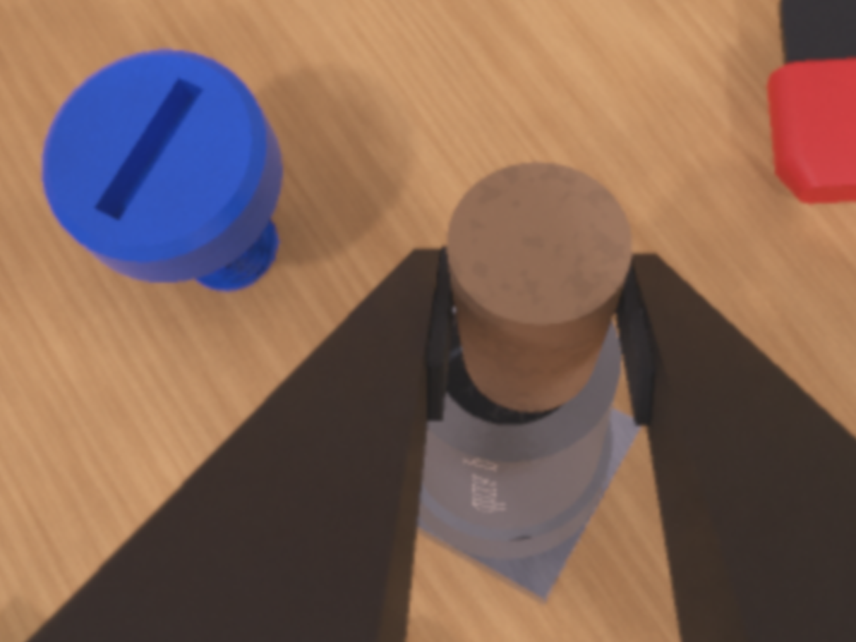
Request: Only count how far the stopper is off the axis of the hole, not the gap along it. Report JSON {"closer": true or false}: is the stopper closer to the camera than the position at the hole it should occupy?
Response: {"closer": false}

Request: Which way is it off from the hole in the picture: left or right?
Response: Right
